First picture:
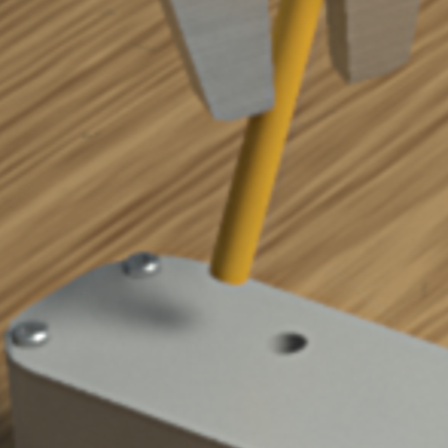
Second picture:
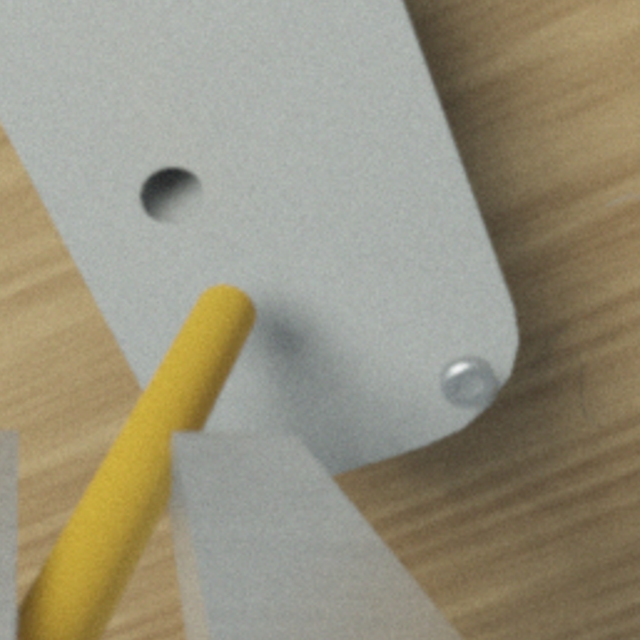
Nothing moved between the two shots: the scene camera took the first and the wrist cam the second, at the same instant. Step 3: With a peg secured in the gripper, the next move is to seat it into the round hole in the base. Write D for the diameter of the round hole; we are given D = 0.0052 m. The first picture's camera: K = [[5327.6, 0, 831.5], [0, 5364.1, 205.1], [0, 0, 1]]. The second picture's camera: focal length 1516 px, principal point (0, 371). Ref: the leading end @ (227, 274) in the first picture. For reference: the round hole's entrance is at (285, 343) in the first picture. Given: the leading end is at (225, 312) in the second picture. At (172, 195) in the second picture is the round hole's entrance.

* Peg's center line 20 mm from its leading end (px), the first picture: (267, 128)
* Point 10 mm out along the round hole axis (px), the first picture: (280, 270)
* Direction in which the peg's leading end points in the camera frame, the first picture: [-0.28, 0.86, 0.42]
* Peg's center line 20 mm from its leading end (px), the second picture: (161, 433)
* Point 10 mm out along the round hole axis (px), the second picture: (176, 258)
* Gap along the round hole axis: 8 mm
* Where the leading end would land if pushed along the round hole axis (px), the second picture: (220, 263)
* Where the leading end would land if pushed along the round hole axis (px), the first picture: (232, 330)
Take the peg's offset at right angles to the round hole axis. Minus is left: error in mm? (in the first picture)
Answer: -6 mm
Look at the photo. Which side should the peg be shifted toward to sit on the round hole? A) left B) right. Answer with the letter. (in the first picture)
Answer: B
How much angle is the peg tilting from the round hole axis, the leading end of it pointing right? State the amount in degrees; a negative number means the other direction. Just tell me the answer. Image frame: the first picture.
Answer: -17
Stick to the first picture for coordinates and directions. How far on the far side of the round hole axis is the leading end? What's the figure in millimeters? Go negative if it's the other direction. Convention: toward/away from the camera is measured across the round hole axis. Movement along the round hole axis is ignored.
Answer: 4
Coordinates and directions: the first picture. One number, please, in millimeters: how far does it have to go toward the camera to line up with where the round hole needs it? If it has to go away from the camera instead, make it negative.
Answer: +4 mm
